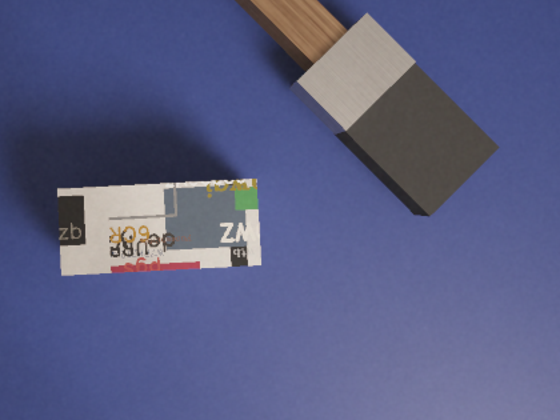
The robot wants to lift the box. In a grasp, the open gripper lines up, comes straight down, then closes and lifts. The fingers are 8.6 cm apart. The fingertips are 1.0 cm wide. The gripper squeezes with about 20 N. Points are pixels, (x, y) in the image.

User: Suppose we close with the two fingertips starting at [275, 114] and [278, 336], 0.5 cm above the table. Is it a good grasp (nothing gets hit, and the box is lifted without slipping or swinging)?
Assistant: No.
